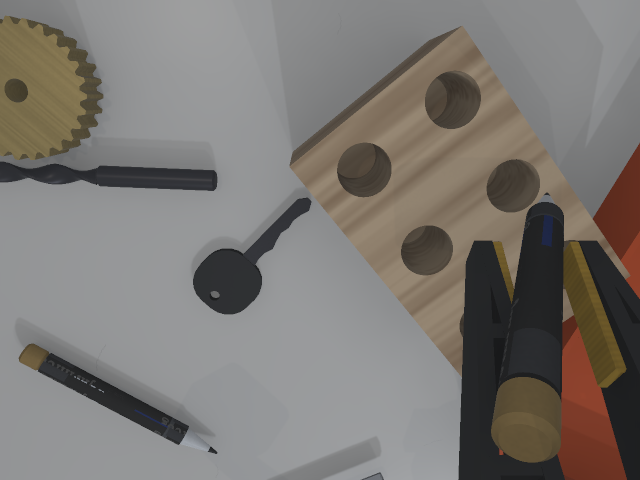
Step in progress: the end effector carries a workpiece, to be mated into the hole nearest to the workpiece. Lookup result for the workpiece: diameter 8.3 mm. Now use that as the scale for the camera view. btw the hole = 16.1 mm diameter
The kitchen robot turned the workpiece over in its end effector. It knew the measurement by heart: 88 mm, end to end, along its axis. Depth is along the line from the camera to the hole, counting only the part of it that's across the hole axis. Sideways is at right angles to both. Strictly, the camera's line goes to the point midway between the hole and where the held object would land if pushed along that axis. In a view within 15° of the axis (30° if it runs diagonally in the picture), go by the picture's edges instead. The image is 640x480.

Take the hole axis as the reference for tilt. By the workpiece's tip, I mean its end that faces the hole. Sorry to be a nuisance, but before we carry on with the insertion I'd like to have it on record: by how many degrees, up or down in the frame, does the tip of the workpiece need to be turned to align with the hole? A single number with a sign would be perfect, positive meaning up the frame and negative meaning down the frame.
-20°
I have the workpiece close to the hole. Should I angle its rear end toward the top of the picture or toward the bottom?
Top
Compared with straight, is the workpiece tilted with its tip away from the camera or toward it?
It's tilted with its tip away from the camera.
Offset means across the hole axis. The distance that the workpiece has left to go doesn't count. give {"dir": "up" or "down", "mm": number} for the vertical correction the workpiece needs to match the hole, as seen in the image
{"dir": "down", "mm": 2}
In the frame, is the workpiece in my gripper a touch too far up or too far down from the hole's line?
up
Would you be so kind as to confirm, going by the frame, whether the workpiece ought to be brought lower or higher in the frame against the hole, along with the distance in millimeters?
Lower, 2 mm
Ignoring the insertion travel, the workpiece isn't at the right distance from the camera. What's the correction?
Bring it closer to the camera.
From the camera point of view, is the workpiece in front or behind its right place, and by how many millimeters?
Behind, 1 mm
